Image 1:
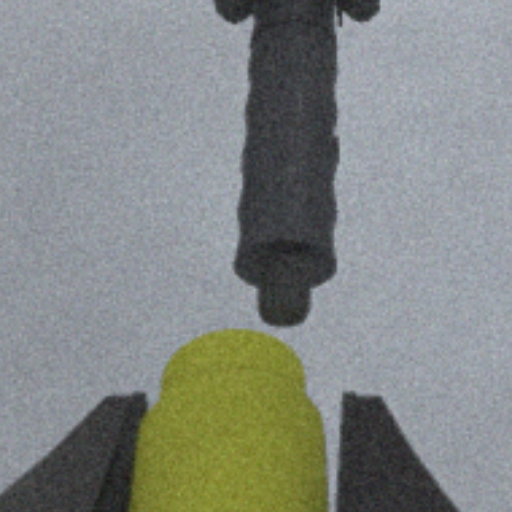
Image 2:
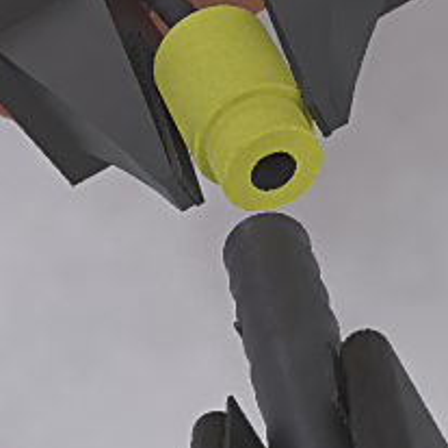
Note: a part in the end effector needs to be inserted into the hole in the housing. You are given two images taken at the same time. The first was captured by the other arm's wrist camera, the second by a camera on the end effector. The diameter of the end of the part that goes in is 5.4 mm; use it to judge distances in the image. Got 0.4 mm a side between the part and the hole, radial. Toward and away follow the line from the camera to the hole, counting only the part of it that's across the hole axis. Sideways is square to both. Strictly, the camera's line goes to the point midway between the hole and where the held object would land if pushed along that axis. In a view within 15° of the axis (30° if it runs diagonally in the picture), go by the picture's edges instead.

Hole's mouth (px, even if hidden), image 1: x=233, y=379
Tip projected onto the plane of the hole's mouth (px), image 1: x=285, y=374
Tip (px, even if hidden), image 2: x=261, y=230
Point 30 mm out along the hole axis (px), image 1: x=238, y=177
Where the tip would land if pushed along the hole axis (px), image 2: x=240, y=191
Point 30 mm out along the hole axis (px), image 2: x=367, y=342
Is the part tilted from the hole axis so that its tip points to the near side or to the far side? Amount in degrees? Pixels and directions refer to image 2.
Far side, 19°
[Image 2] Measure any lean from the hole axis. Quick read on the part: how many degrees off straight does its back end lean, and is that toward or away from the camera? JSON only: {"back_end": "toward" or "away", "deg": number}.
{"back_end": "toward", "deg": 19}
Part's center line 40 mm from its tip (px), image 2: x=315, y=423
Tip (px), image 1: x=283, y=317
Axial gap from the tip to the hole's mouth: 7 mm
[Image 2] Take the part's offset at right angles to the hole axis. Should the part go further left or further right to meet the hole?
right
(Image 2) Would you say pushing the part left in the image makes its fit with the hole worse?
Yes
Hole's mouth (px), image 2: x=273, y=171
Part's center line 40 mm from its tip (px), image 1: x=295, y=8
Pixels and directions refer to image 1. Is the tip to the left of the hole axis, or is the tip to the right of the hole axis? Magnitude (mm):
Right, 5 mm
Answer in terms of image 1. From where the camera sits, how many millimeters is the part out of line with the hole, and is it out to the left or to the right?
5 mm, to the right
